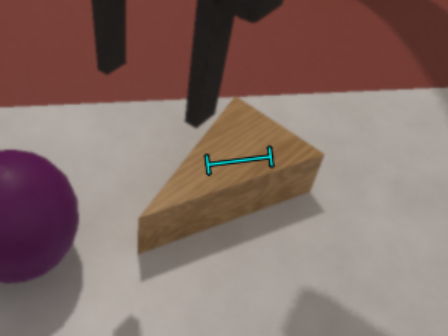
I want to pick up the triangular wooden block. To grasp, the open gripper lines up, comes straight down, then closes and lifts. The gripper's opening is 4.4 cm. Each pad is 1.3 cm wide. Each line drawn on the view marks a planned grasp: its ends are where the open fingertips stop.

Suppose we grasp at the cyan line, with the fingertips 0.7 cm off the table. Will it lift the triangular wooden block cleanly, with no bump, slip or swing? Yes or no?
No
